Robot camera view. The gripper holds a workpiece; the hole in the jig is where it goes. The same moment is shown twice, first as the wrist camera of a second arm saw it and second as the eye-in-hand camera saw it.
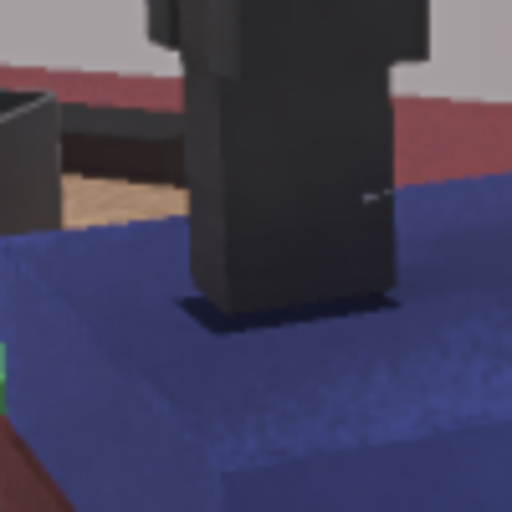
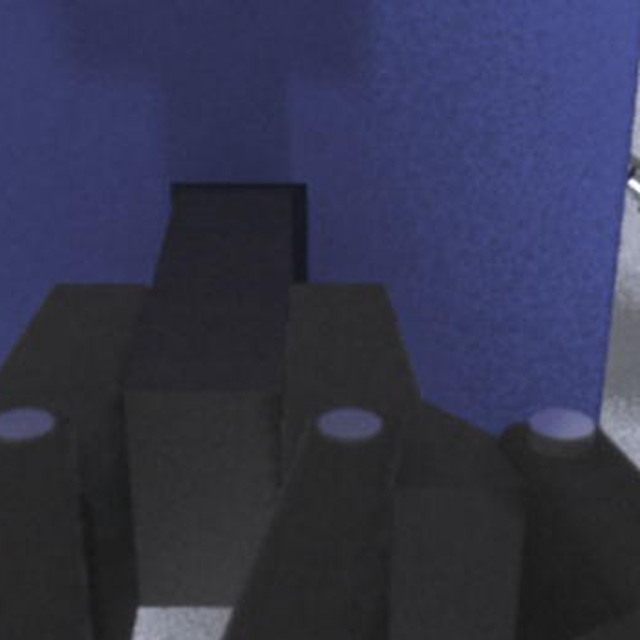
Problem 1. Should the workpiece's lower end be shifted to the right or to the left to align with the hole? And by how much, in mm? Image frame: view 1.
0.8 mm left
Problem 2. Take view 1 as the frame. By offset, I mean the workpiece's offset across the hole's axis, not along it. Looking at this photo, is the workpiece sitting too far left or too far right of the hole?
It's sitting too far right.
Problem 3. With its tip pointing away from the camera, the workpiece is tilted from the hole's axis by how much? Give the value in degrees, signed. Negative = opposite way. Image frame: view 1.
0
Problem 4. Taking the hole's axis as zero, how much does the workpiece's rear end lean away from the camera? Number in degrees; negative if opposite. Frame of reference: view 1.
0
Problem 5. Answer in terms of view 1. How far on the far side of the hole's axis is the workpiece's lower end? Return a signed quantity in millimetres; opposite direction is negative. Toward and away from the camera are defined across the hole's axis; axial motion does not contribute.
+0.8
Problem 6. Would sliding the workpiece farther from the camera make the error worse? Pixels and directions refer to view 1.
Yes
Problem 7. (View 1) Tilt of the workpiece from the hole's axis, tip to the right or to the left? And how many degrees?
0°
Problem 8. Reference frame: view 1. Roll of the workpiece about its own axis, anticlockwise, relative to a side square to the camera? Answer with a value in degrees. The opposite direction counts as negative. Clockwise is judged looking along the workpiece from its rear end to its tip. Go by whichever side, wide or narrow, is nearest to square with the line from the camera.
+22
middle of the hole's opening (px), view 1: (286, 303)
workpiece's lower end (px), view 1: (292, 287)
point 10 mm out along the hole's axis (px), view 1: (284, 223)
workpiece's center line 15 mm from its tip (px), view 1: (288, 166)
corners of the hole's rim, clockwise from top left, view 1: (171, 300), (352, 273), (405, 307), (214, 336)
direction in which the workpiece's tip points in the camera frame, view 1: [0.04, 0.97, 0.25]
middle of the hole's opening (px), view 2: (241, 280)
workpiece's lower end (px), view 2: (236, 278)
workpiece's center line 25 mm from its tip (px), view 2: (225, 371)
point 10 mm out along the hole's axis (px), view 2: (237, 314)
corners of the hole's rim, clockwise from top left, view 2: (170, 182), (307, 182), (308, 372), (180, 372)
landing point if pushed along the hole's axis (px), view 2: (237, 272)
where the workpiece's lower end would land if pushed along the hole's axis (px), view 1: (293, 301)
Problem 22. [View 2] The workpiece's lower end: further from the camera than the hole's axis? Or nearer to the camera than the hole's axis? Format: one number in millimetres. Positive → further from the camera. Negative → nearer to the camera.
-1.0
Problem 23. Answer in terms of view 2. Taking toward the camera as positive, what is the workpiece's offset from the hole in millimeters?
1.0 mm
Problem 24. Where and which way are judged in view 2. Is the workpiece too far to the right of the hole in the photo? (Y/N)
N
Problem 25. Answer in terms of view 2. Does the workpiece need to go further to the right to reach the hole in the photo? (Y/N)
Y
